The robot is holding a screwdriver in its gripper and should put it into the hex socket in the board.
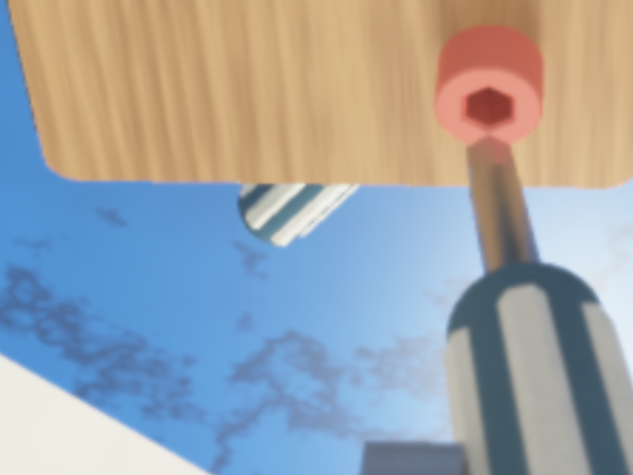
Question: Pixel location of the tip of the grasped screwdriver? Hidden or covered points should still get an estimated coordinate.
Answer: (488, 156)
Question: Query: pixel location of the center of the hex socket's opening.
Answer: (488, 109)
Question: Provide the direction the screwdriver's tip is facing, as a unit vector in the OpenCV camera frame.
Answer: [-0.12, -0.30, 0.95]
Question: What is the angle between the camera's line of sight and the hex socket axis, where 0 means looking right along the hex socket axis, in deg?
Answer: 42
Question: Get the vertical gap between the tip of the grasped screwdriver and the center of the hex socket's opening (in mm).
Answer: 9.7
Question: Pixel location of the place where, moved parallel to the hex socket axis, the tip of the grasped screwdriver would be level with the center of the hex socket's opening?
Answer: (491, 107)
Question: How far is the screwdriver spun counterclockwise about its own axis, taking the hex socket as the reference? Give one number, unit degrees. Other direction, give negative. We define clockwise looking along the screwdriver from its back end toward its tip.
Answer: +1
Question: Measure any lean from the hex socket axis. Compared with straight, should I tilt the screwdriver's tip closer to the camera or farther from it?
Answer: Closer to the camera.
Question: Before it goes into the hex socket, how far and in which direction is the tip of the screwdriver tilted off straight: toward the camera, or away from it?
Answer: 20° away from the camera
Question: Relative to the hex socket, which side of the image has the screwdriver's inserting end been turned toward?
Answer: Left
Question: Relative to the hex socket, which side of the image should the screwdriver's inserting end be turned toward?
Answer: Right
